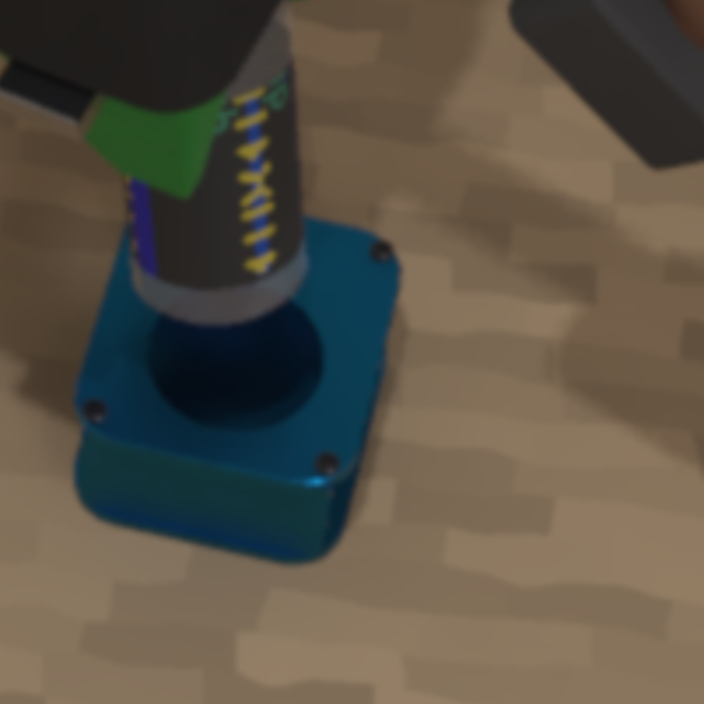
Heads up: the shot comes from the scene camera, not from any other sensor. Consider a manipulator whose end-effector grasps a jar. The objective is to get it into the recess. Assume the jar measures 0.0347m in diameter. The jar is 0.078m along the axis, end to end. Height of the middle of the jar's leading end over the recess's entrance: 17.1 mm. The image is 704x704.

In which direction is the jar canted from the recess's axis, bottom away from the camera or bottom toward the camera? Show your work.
If it were straight, the jar would be seen about 35° from end-on
It's seen about 53° from end-on
Its upper end leans 53 - 35 = 18° away from the camera, so its bottom points toward the camera
Answer: toward
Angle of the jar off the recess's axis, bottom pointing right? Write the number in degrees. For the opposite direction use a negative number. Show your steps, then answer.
Bottom at [220, 276]
20 mm back along its center line: [213, 195]
If it were straight, that would be at [225, 218]
The difference has a component of 14.3 px left
At about 5.12 px/mm, that's 14.3 / 5.12 = 2.8 mm
Its upper end leans asin(2.8 / 20) = 8° that way, so its bottom points right
Answer: 8
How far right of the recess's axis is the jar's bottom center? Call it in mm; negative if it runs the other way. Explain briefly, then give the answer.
Bottom at [220, 276], recess at [235, 355]
Gap along the axis ≈ 17.1 mm
Pushed straight in, it lands at [215, 324]
Its miss has a component of 22.6 px left
Scale that way ≈ 4.89 px/mm
Offset = 22.6 / 4.89 = 4.6 mm
Answer: -4.6
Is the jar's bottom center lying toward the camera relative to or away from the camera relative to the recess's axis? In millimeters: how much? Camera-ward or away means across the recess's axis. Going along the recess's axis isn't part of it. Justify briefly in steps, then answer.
Bottom at [220, 276], recess at [235, 355]
Gap along the axis ≈ 17.1 mm
Pushed straight in, it lands at [215, 324]
Its miss has a component of 29.7 px away from the camera
Scale that way ≈ 4.1 px/mm
Offset = 29.7 / 4.1 = 7.2 mm
Answer: away, 7.2 mm
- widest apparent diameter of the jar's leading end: 152 px
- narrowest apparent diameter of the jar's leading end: 92 px
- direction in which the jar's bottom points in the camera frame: [0.08, 0.73, 0.68]
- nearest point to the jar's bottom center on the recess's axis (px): [240, 308]
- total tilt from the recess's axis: 19°
